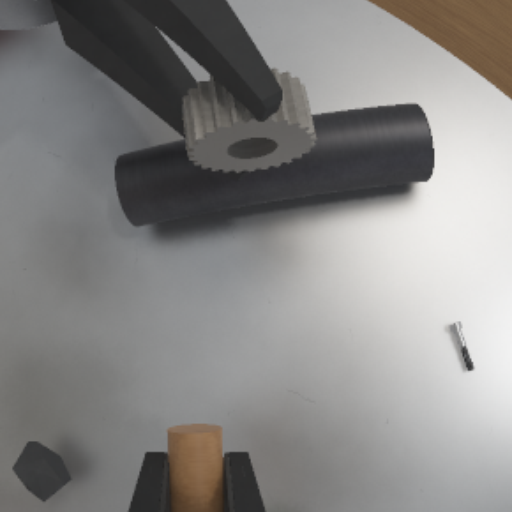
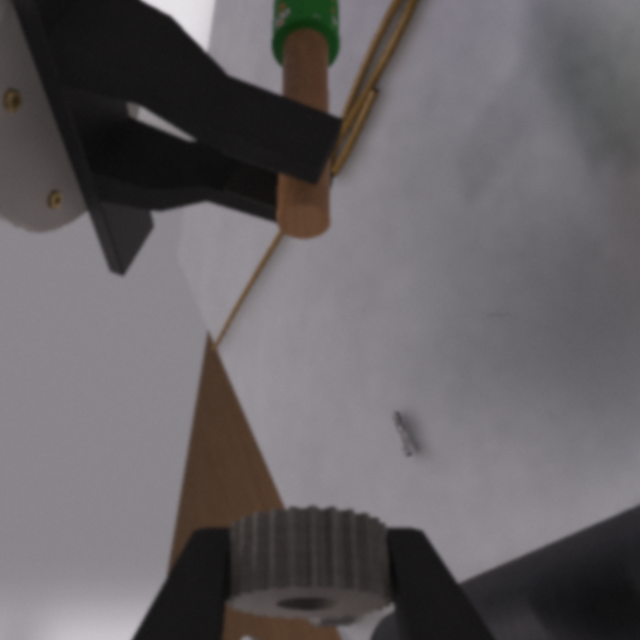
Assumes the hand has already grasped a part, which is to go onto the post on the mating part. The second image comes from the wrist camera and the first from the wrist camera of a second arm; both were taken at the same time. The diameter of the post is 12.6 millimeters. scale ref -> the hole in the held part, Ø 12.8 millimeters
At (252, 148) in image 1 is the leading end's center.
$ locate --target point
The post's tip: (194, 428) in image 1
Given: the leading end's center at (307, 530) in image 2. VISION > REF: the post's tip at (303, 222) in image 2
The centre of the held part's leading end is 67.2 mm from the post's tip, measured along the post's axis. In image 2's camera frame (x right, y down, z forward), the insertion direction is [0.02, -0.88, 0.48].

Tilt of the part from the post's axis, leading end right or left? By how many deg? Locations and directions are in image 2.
left, 1°

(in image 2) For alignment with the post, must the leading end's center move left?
yes

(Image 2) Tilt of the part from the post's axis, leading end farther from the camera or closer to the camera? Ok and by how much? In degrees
farther, 4°

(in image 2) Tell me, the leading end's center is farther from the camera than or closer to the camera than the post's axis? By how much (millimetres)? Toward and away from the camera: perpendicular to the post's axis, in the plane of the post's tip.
farther, 17 mm

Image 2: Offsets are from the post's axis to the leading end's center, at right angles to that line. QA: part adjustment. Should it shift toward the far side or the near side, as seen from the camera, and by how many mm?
Near side, 17 mm
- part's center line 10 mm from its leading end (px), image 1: (246, 114)
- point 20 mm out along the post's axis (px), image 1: (191, 341)
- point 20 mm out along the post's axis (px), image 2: (302, 294)
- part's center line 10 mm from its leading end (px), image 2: (308, 581)
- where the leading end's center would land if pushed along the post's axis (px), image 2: (309, 263)
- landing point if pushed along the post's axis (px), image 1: (264, 423)
